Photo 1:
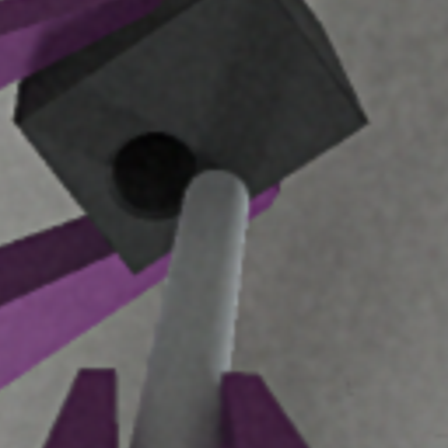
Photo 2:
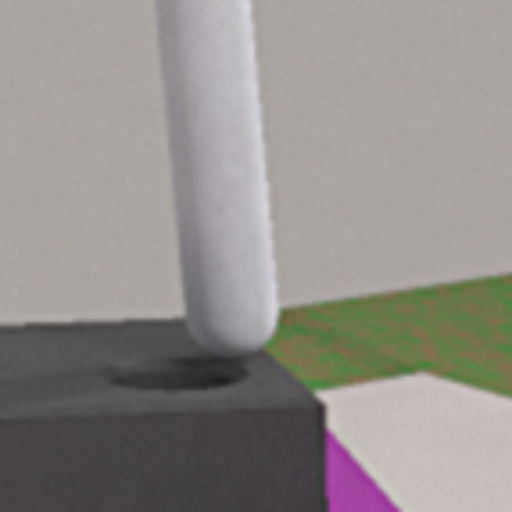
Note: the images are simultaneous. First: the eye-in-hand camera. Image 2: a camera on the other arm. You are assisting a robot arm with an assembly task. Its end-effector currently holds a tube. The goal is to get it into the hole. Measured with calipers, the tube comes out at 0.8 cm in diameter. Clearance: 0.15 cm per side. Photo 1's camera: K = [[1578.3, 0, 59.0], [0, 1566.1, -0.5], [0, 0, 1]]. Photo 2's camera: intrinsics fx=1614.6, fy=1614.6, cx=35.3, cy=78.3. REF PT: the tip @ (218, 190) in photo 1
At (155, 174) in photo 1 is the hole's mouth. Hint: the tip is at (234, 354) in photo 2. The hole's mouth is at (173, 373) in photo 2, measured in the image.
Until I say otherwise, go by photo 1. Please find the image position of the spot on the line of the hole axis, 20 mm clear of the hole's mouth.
(161, 239)
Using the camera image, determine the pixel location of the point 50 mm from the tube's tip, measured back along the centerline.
(187, 376)
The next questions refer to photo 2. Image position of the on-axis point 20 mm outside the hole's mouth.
(168, 135)
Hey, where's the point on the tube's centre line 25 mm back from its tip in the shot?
(208, 72)
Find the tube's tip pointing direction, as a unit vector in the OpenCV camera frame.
[0.11, 0.98, 0.14]
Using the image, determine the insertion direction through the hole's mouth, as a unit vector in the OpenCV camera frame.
[0.02, 1.00, 0.03]
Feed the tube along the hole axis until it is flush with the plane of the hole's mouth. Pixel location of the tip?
(234, 357)
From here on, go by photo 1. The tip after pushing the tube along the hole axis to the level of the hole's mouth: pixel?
(218, 189)
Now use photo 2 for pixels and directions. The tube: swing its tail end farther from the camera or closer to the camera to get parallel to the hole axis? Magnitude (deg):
farther, 6.4°
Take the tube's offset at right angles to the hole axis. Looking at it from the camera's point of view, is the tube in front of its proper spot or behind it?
behind
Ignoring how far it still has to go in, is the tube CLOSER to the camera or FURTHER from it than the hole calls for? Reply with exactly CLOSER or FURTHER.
FURTHER
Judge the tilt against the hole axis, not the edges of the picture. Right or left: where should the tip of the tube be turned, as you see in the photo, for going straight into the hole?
left
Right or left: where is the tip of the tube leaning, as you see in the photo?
right
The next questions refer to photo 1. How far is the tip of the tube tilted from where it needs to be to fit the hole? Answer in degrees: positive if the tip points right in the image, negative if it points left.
+7.4°
